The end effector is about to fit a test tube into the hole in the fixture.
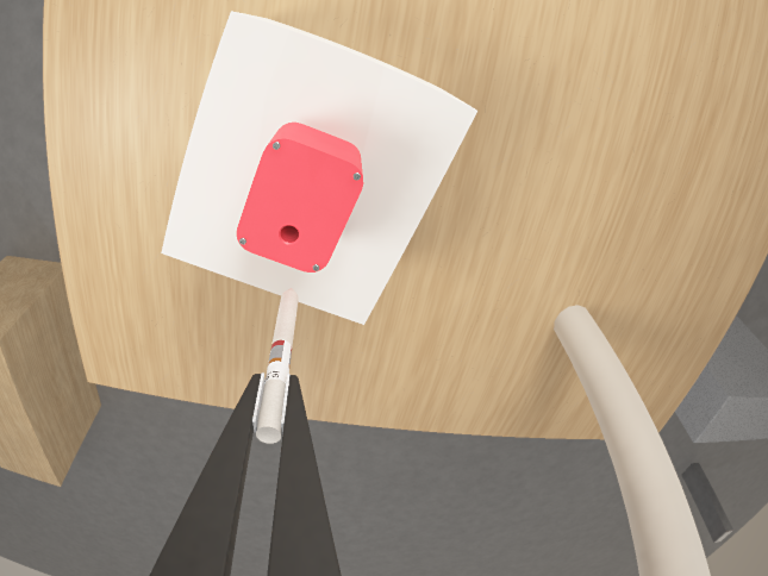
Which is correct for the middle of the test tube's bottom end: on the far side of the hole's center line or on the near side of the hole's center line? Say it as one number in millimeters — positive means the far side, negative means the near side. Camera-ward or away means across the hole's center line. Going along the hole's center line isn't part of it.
14.2
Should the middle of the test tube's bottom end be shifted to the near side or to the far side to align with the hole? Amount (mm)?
near side, 14.2 mm
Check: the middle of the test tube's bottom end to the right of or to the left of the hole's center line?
right
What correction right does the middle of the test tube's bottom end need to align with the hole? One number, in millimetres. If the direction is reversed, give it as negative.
-7.6
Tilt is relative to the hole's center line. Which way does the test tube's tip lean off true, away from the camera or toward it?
Away
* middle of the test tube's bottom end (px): (291, 290)
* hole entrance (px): (289, 234)
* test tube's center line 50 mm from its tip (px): (281, 351)
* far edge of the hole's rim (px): (287, 243)
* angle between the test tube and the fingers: 0 degrees
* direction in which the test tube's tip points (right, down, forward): [0.01, -0.53, 0.85]
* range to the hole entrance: 25.1 cm
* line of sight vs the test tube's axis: 31 degrees
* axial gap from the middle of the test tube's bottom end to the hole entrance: 32.2 mm
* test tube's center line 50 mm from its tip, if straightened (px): (278, 353)
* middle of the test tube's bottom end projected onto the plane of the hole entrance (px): (297, 260)
